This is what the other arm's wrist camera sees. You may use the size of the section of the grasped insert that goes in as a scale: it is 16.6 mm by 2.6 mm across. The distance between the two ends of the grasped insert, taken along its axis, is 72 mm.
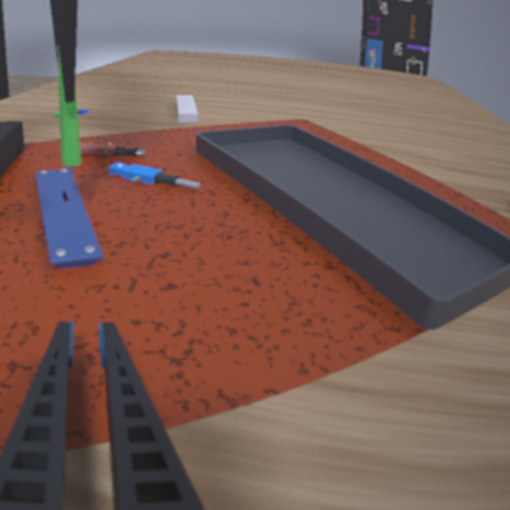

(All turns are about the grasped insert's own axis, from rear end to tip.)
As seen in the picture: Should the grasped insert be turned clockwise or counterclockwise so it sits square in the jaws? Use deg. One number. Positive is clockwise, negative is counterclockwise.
0
